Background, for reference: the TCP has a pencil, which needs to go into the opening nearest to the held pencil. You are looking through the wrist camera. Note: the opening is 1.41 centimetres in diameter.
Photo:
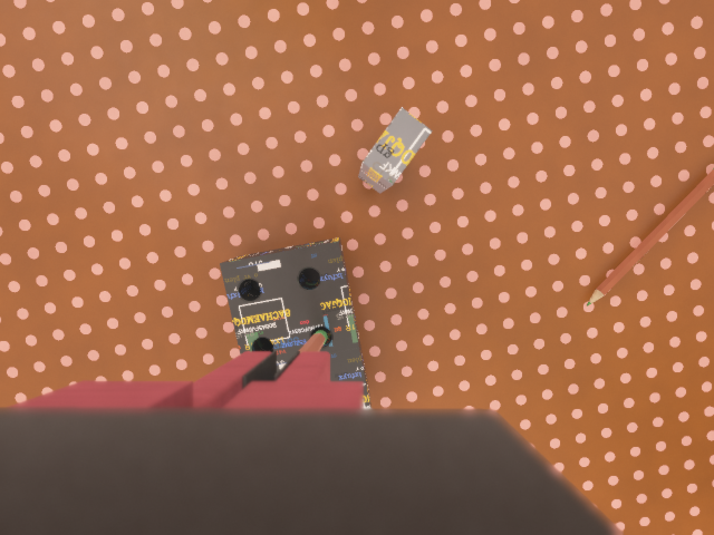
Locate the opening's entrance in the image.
(321, 337)
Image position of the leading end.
(320, 336)
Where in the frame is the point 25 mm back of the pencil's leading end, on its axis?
(316, 341)
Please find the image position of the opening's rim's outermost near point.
(323, 327)
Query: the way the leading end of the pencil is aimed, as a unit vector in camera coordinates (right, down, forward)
[0.00, 0.01, 1.00]
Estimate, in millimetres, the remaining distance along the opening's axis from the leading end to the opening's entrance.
Can't tell exactly at this size: probably 0 to 20 mm. A closer look would help.
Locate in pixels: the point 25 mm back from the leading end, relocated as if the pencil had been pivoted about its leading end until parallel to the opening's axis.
(318, 348)
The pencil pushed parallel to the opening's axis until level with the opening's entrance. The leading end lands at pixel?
(321, 334)
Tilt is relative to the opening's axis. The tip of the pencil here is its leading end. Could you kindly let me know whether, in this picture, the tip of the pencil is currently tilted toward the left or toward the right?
The tip is tilted toward the right.
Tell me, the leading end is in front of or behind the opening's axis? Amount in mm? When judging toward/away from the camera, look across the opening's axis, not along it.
1.8 mm in front
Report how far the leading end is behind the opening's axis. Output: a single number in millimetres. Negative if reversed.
-1.8
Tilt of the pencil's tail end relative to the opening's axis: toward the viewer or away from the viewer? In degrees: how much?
8° toward
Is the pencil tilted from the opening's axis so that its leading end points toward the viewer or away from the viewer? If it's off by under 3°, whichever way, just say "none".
Away
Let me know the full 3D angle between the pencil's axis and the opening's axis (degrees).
9
